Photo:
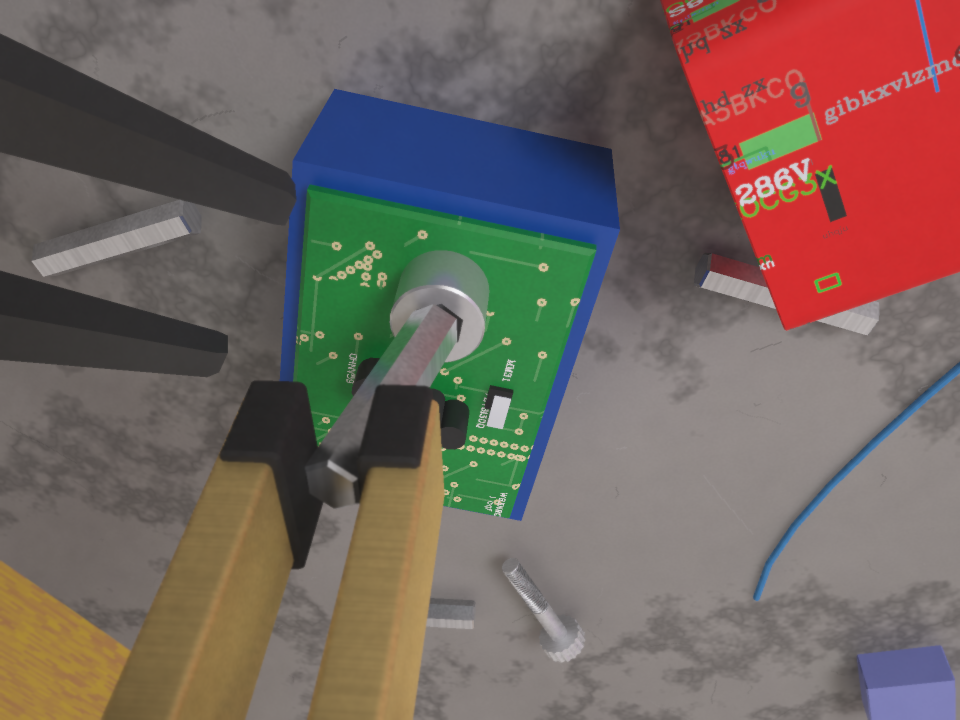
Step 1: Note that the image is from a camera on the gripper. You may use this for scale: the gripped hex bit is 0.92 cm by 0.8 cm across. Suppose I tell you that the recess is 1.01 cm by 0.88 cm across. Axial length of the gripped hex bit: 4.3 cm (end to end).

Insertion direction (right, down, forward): [0.08, -0.61, 0.79]
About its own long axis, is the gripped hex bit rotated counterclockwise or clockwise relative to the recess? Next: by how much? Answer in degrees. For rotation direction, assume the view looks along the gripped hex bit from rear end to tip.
Counterclockwise, 12°
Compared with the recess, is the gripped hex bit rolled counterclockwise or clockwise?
Counterclockwise
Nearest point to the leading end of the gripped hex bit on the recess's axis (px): (435, 334)
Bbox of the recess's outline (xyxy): [411, 304, 462, 347]
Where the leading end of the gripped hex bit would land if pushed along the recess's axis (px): (437, 316)
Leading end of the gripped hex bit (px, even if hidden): (436, 324)
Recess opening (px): (436, 326)
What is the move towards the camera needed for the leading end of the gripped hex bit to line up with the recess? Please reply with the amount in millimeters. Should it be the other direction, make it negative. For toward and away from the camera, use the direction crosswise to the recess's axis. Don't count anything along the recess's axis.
-2
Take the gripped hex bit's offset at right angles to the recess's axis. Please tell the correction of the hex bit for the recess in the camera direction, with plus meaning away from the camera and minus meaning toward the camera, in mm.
+2 mm
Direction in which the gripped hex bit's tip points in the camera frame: [0.30, -0.55, 0.78]
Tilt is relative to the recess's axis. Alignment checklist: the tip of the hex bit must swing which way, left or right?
left
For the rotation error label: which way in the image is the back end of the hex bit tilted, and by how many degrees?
Left, 13°
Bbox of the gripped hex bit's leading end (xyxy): [417, 306, 454, 342]
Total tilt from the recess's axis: 13°
